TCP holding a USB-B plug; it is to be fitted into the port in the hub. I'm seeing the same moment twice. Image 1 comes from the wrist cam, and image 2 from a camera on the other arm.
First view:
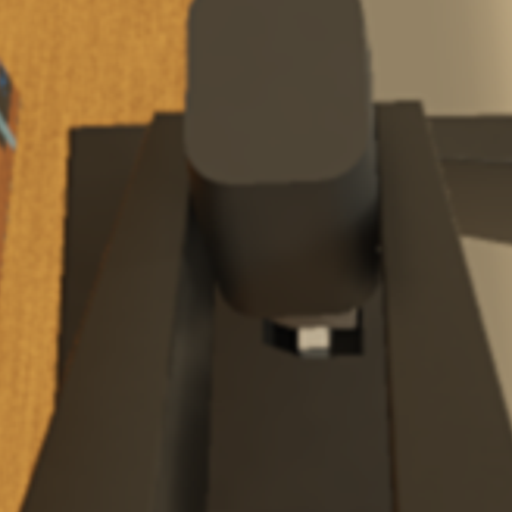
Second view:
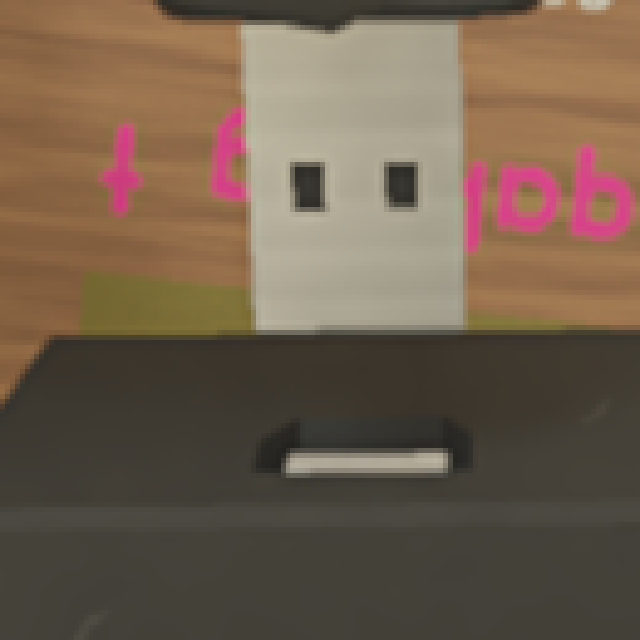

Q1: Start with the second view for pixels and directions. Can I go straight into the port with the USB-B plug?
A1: Yes. It's lined up and straight, so push it straight in.
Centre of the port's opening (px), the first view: [312, 305]
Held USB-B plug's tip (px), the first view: [307, 280]
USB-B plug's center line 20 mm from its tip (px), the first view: [290, 171]
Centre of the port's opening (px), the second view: [366, 443]
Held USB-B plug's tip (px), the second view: [365, 313]
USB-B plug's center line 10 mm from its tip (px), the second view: [356, 58]
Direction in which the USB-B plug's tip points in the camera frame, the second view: [0.02, 0.95, 0.33]
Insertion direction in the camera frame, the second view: [0.02, 0.95, 0.32]
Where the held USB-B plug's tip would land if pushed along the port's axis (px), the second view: [369, 442]
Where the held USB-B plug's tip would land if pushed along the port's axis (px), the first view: [311, 304]
